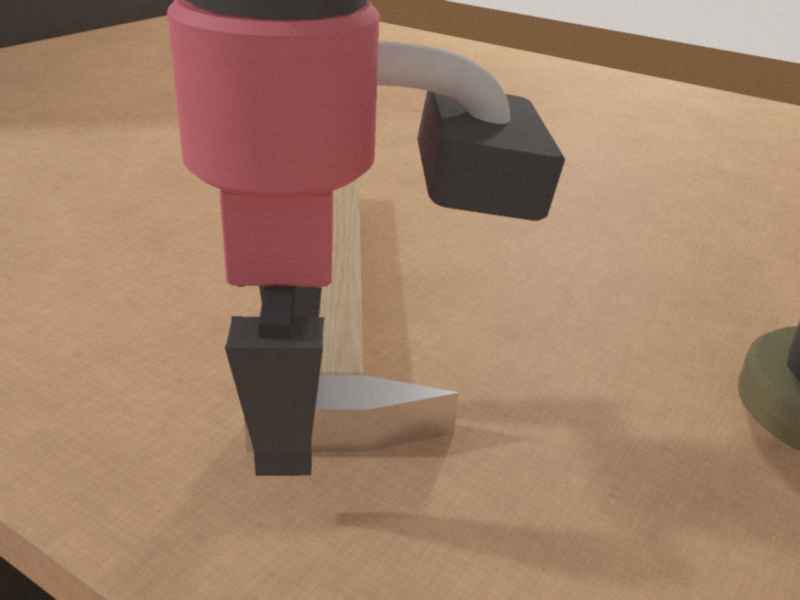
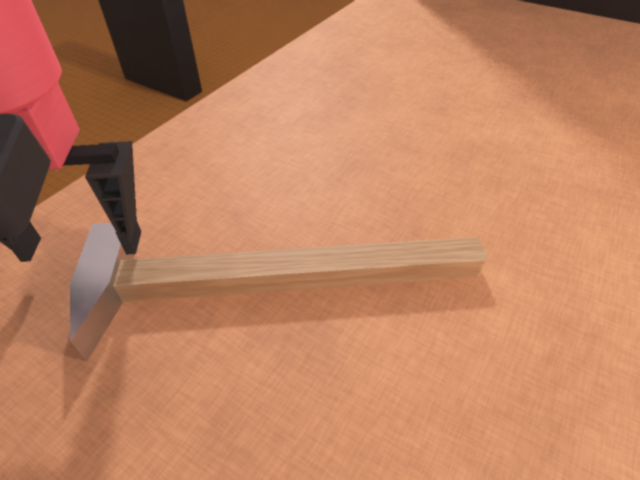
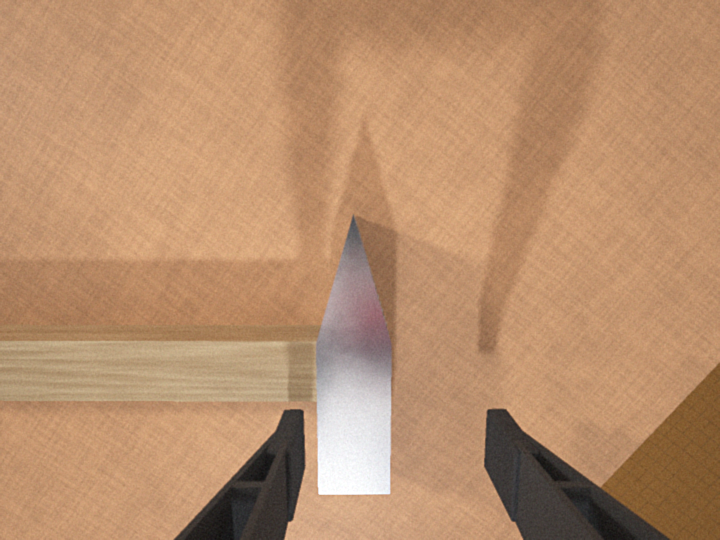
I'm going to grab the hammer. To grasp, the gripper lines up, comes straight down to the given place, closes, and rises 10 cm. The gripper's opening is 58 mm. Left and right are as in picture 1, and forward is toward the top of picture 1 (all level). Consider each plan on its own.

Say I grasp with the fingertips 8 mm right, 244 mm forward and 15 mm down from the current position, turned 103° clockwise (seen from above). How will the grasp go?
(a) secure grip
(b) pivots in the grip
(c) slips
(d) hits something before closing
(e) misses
b

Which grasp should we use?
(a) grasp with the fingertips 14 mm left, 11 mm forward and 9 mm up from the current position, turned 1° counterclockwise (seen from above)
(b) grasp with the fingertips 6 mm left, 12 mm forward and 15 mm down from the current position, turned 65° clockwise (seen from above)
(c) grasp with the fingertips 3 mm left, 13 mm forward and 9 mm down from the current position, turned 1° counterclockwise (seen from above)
(c)

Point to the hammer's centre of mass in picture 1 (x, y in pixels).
(334, 386)

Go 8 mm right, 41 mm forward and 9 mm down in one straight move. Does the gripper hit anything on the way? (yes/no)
yes

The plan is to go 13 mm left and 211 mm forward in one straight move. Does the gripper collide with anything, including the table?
Yes

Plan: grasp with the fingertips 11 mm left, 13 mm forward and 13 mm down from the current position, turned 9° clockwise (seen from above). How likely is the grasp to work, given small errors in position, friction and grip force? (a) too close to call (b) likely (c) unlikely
b

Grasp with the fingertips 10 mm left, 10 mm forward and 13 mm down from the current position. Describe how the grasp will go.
It's held firmly, and lifts cleanly.

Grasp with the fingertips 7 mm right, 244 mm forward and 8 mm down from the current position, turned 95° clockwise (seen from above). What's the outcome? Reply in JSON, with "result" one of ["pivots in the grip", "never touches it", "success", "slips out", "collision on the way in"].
{"result": "pivots in the grip"}

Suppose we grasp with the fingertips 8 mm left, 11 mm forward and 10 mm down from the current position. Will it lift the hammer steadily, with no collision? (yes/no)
yes

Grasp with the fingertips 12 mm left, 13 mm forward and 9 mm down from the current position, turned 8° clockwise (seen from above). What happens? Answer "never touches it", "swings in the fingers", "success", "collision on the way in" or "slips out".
success

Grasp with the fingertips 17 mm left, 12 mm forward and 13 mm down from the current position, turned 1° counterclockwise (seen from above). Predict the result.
It's held firmly, and lifts cleanly.

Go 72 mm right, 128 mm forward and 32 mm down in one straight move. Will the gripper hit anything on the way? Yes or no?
Yes
